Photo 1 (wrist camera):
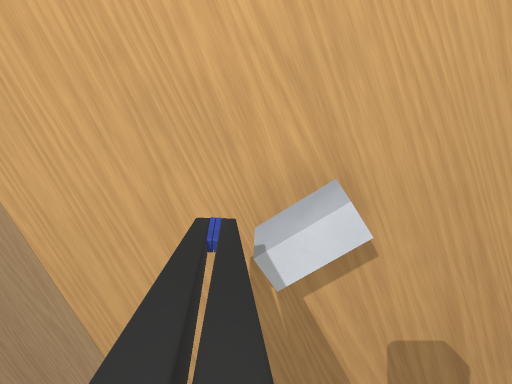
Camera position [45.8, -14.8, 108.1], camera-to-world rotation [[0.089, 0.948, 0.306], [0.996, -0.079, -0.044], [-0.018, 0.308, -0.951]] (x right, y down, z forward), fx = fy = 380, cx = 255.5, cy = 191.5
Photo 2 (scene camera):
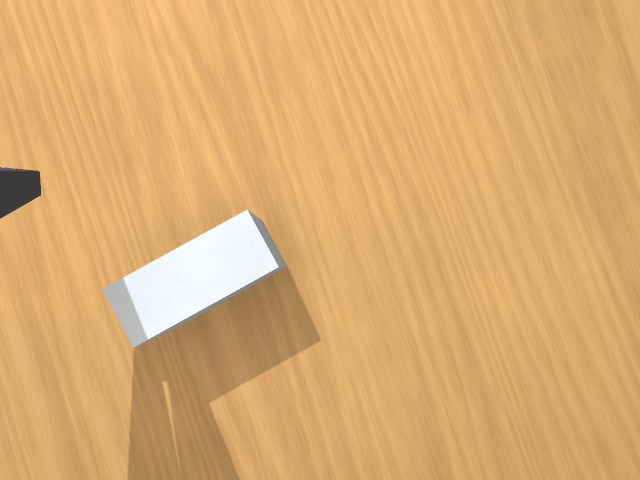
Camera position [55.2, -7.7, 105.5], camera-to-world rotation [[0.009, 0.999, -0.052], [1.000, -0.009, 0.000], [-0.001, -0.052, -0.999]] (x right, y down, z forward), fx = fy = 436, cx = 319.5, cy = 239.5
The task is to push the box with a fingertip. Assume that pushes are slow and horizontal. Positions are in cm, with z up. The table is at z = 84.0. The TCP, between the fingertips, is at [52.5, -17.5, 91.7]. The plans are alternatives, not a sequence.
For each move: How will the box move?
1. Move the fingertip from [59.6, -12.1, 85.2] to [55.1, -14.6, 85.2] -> It slides, and turns clockwise by about 50° (seen from above).
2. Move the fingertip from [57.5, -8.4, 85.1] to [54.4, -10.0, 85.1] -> It slides, and turns counterclockwise by about 25° (seen from above).
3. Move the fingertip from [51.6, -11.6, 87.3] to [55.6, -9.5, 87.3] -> It slides, and turns clockwise by about 45° (seen from above).
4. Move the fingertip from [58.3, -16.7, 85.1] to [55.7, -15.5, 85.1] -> It slides, and turns clockwise by about 10° (seen from above).
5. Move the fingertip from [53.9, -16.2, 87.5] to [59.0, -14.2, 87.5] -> It slides, and turns counterclockwise by about 55° (seen from above).
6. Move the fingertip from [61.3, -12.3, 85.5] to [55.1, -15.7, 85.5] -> It slides, and turns clockwise by about 50° (seen from above).
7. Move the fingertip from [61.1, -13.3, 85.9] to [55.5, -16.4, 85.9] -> It slides, and turns clockwise by about 45° (seen from above).
